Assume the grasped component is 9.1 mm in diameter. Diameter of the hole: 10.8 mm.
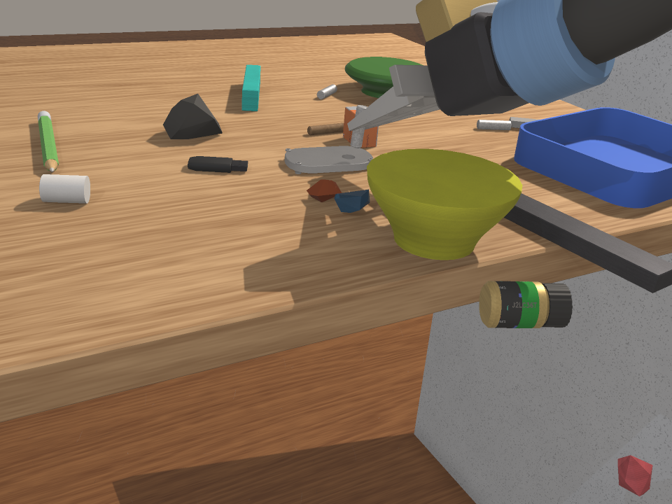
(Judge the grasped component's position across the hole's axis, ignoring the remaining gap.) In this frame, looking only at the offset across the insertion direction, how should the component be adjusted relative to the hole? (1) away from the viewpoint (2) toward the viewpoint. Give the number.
1
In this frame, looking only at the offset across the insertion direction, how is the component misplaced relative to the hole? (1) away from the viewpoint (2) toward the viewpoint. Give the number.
2
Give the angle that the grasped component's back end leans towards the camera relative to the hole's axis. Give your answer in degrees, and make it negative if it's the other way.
-5
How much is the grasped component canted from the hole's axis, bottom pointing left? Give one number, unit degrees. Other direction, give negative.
+4
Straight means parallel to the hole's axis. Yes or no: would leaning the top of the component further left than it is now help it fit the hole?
yes
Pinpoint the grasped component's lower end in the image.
(355, 146)
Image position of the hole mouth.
(348, 156)
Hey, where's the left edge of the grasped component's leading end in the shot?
(350, 145)
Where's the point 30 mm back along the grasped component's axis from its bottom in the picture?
(362, 108)
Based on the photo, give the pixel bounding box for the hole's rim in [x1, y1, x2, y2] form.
[341, 154, 355, 159]
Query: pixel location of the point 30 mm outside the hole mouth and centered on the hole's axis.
(351, 120)
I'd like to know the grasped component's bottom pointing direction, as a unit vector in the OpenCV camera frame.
[-0.15, 0.91, 0.38]
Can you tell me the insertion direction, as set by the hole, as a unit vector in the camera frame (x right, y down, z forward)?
[-0.07, 0.88, 0.46]
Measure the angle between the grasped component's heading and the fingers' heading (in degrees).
57°
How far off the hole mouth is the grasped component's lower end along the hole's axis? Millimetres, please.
12 mm
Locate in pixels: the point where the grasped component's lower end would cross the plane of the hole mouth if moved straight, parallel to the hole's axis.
(354, 160)
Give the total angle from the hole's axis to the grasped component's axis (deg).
7°
